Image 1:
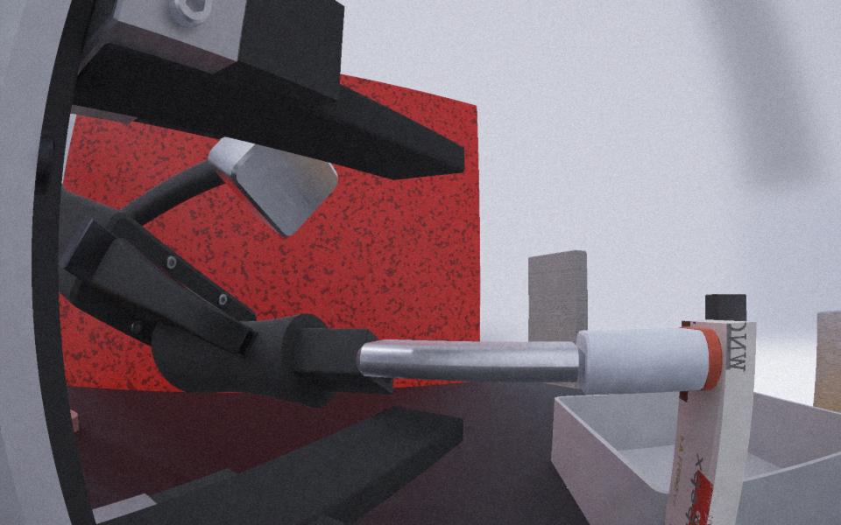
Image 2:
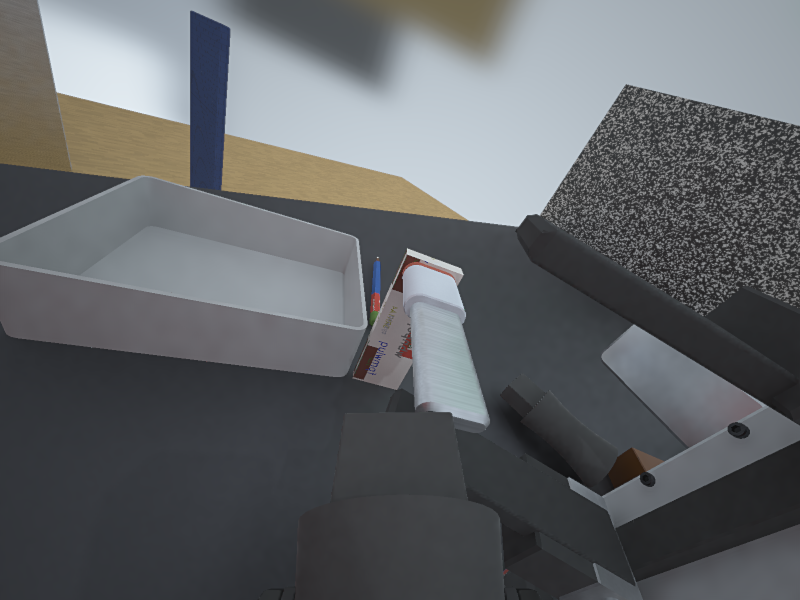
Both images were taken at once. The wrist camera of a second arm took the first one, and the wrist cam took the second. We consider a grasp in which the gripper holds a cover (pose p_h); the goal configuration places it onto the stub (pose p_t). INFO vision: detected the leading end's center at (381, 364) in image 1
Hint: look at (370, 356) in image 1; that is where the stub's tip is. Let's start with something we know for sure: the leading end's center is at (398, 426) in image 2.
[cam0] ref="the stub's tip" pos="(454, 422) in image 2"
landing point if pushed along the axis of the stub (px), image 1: (389, 364)

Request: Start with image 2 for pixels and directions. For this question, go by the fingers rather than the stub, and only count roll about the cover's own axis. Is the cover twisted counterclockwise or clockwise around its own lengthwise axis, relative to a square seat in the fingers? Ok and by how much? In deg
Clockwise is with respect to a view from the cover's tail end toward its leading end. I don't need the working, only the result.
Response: 0°

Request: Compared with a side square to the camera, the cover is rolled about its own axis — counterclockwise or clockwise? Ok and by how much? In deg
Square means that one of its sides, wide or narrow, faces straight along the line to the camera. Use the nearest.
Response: 0°
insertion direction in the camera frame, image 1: [0.97, -0.02, -0.25]
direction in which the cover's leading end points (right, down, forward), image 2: [-0.01, -0.58, 0.82]
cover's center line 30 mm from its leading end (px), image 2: (399, 576)
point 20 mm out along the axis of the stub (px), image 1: (303, 351)

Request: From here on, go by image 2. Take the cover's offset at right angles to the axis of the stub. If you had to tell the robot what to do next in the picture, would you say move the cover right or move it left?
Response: I'd say move it right.

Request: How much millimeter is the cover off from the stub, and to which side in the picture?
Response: 15 mm to the left
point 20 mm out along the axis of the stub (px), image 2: (468, 502)

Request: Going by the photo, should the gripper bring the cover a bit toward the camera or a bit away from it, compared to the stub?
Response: A bit away from the camera, 4 mm.

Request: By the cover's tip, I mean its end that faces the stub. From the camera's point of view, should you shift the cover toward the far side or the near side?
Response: The far side

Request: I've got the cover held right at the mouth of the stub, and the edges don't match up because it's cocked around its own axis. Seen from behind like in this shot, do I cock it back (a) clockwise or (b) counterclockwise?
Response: a

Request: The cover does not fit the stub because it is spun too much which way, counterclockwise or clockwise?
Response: counterclockwise

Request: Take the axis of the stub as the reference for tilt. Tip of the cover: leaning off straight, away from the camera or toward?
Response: Toward
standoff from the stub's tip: 2 mm
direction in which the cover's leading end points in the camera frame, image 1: [0.97, -0.04, -0.22]
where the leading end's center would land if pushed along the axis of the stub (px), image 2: (398, 418)
